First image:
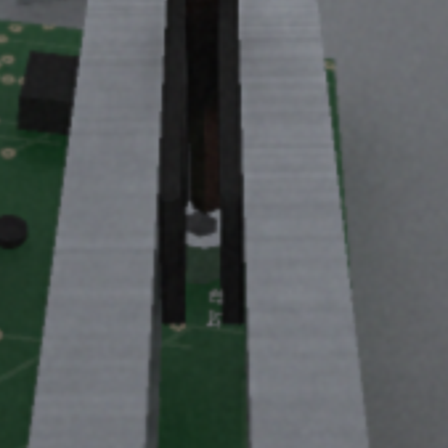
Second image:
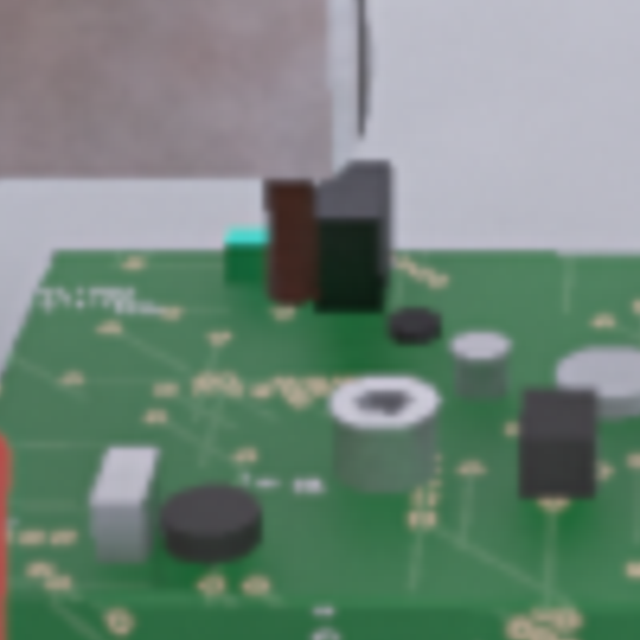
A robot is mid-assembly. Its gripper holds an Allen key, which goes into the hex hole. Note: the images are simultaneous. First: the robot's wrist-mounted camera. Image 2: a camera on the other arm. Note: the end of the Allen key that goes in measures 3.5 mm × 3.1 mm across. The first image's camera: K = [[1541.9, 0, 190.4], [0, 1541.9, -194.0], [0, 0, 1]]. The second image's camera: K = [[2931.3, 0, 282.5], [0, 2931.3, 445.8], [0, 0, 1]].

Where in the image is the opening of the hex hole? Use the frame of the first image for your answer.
[200, 224]

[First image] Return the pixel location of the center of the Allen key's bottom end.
[206, 205]

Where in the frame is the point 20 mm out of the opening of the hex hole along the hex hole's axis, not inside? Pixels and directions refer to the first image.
[221, 76]

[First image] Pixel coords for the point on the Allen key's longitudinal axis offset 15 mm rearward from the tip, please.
[203, 87]

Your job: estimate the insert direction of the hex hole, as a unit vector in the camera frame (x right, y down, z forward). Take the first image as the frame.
[-0.11, 0.89, 0.43]

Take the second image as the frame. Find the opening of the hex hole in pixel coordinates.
[383, 401]

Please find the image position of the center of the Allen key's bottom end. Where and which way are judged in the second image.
[292, 300]

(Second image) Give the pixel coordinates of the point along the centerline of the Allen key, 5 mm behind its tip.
[290, 230]

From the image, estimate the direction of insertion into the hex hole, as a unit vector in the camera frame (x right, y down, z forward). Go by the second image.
[0.05, 0.88, 0.48]

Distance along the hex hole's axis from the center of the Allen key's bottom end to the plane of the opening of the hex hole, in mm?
7.7 mm

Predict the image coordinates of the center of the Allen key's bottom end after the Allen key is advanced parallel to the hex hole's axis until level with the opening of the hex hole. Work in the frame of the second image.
[298, 400]

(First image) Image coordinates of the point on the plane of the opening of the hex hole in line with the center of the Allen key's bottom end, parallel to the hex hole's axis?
[197, 261]

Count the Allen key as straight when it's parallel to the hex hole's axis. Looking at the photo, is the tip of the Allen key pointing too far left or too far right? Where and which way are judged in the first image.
It's pointing too far right.

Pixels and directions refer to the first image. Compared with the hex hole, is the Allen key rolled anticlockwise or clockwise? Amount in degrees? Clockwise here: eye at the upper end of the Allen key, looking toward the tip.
Unclear from this view: somewhere between 17 deg clockwise and 12 deg anticlockwise. A closer look or another angle would help.

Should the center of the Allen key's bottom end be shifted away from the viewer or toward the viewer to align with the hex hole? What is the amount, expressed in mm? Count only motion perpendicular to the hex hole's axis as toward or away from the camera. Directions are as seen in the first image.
6.0 mm away

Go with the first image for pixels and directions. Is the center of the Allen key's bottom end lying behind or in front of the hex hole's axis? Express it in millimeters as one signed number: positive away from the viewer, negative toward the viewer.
-6.0
